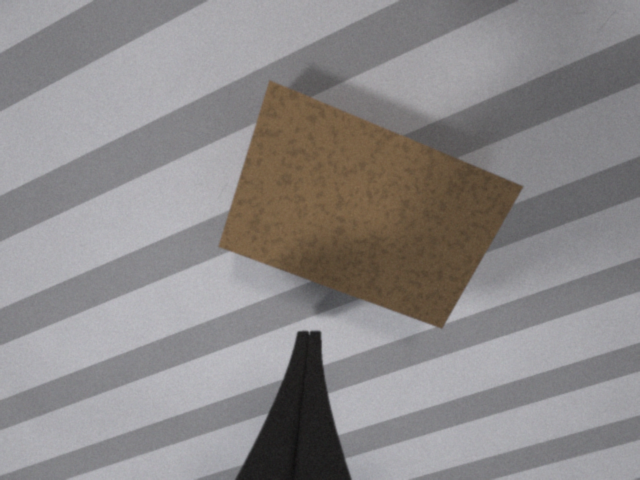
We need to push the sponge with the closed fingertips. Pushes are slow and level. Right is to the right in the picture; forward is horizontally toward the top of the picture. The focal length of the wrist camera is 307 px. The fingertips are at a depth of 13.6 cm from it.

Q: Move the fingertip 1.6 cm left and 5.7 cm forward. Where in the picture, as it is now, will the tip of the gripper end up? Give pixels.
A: [267, 210]

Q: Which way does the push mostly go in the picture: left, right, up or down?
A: up

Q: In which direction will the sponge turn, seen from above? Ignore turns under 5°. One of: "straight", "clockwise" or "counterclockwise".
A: clockwise
